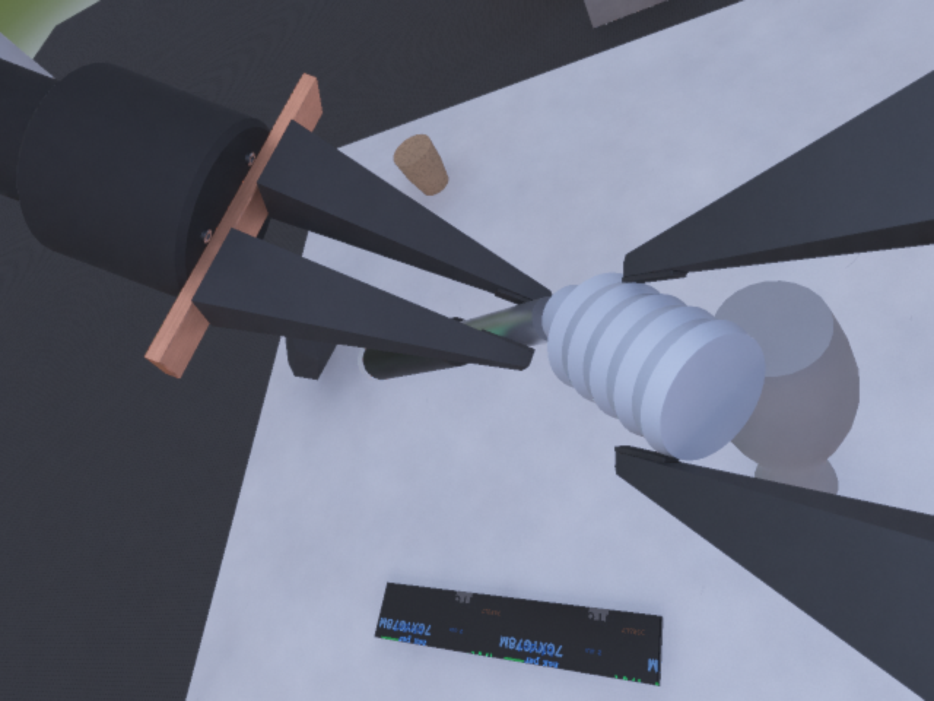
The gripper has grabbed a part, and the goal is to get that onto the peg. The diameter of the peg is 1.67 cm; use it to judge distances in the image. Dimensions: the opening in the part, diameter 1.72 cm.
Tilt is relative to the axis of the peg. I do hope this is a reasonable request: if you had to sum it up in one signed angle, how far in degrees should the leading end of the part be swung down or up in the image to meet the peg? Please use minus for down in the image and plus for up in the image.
-27°
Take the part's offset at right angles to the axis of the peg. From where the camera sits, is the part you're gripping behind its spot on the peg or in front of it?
In front
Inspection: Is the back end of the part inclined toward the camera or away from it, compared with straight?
The back end is inclined 8° toward the camera.
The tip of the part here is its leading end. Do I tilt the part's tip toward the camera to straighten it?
Yes.
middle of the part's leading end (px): (567, 314)
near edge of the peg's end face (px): (532, 323)
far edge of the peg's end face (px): (567, 315)
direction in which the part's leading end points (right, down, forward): [-0.47, -0.37, 0.80]
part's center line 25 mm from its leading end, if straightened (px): (619, 301)
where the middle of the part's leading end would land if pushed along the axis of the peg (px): (544, 319)
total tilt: 28°
